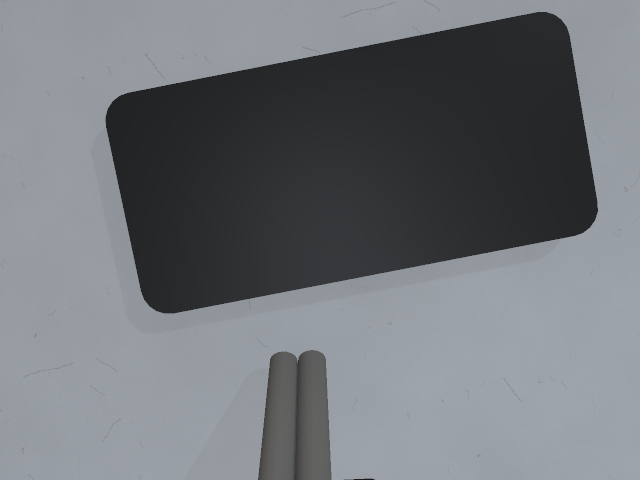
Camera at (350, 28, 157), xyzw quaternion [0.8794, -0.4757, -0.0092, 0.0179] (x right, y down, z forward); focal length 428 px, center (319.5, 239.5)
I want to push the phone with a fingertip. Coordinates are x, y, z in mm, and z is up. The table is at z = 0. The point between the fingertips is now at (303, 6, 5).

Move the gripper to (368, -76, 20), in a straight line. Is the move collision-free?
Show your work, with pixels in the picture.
Path of the gripper's tip: (298, 365) to (619, 353)
Height above the table: 5 mm to 20 mm
Nothing is in the way.
Answer: Yes

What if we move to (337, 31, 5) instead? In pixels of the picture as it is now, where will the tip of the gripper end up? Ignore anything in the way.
(292, 249)
